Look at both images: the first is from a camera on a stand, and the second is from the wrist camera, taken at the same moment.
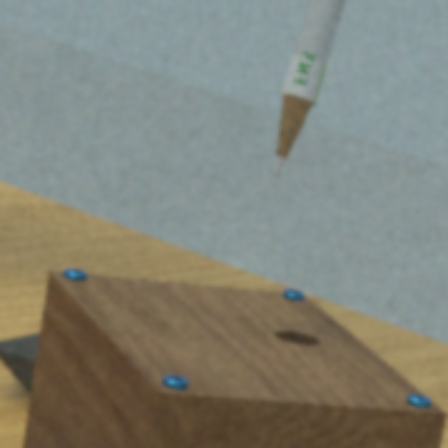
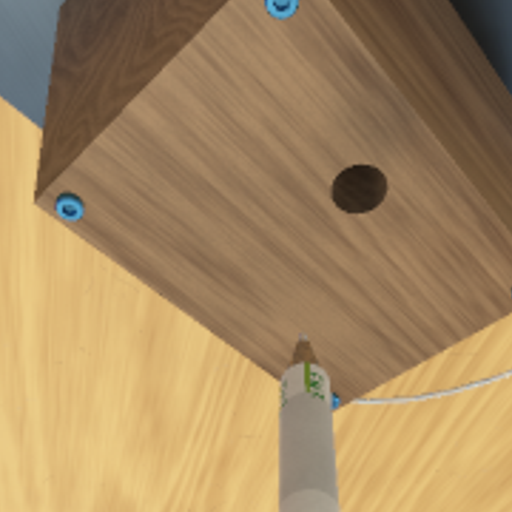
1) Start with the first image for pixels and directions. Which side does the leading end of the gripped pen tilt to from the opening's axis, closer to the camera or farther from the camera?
closer
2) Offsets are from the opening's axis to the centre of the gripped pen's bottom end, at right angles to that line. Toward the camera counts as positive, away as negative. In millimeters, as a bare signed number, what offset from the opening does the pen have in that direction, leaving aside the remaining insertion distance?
-3.9
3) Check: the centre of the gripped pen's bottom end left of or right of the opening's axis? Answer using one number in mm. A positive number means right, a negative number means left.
-12.7
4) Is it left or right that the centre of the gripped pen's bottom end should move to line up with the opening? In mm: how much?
12.7 mm right
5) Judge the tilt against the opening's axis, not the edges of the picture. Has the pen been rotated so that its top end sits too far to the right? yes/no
yes
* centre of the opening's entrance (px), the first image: (297, 338)
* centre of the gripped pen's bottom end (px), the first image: (275, 177)
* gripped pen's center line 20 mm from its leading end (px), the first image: (298, 100)
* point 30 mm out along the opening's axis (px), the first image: (319, 222)
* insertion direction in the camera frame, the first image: [-0.19, 0.93, 0.33]
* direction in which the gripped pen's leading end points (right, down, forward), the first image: [-0.28, 0.96, -0.03]
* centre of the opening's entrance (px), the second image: (359, 189)
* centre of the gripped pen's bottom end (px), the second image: (303, 333)
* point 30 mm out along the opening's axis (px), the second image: (368, 297)
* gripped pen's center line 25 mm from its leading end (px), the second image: (305, 399)
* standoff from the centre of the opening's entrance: 38.4 mm
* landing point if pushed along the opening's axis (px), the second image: (297, 193)
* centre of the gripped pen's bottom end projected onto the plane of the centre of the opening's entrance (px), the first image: (248, 325)
